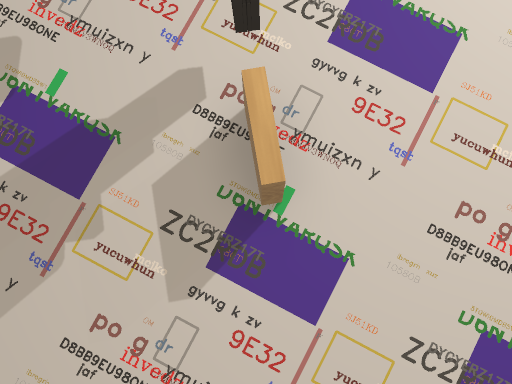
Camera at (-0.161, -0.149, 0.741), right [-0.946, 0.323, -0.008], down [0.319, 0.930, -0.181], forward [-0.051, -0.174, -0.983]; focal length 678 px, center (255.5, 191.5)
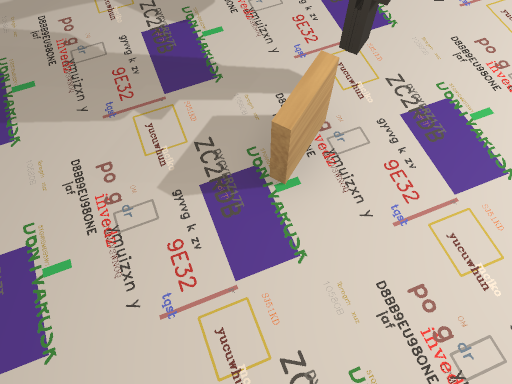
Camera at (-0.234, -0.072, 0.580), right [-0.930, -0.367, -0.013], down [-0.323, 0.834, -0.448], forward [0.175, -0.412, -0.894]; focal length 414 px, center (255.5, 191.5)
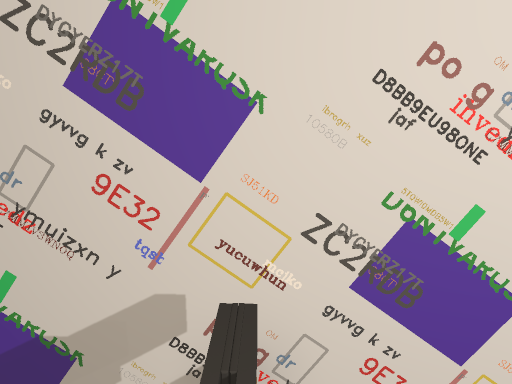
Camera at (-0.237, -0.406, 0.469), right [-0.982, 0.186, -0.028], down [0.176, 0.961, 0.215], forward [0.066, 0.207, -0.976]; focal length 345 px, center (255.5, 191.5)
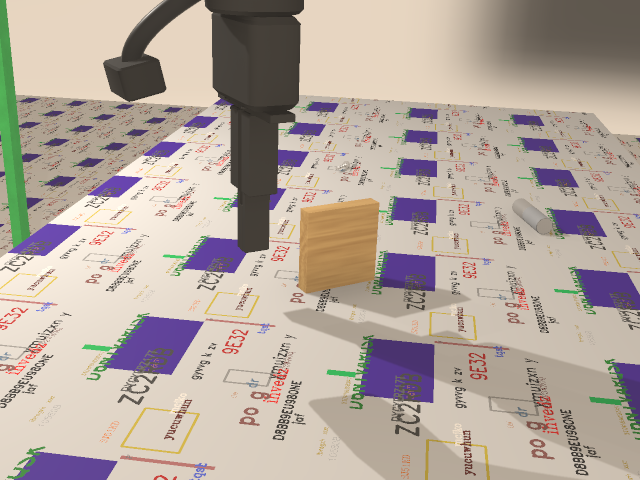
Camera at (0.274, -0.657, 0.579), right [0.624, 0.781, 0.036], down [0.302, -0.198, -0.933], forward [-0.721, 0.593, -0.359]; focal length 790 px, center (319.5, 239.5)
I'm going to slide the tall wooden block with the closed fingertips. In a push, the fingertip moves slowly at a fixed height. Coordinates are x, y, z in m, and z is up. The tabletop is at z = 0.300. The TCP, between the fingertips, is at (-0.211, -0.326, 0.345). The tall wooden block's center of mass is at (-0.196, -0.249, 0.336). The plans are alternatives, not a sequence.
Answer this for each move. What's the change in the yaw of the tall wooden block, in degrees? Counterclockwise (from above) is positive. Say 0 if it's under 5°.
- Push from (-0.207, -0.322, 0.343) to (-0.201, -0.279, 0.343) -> 0
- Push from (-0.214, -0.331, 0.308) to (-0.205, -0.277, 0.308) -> 0
